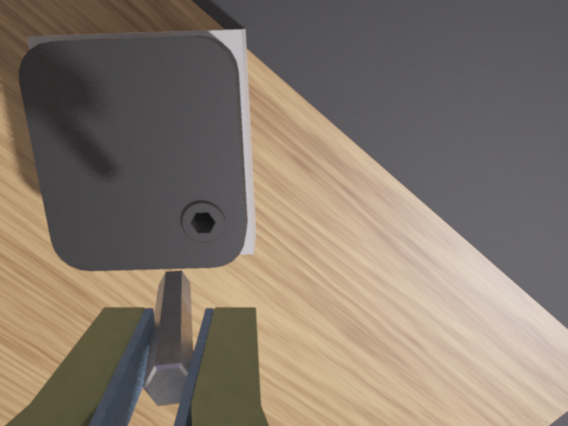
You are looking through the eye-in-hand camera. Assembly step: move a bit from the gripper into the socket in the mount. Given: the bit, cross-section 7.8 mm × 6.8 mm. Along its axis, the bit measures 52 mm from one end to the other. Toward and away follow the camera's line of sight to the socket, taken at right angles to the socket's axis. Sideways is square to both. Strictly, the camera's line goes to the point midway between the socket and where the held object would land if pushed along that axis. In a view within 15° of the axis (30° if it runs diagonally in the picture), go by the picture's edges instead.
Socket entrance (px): (203,222)
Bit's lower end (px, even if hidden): (174,283)
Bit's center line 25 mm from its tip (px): (172,320)
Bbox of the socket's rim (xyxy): [190, 212, 215, 233]
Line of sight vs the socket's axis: 22.9°
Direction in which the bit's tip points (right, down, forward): [-0.19, -0.17, 0.97]
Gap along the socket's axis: 36.3 mm
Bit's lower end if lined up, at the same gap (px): (181,275)
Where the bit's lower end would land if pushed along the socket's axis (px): (197,229)

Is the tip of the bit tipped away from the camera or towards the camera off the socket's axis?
Away

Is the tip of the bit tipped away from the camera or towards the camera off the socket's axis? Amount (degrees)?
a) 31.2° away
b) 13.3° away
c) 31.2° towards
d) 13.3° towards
b

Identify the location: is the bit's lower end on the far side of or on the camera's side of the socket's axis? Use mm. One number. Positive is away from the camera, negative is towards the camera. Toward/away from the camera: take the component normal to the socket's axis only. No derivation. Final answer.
2.7

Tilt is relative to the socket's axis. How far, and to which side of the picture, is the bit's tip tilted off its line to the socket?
5.9° to the left
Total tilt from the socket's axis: 14.5°
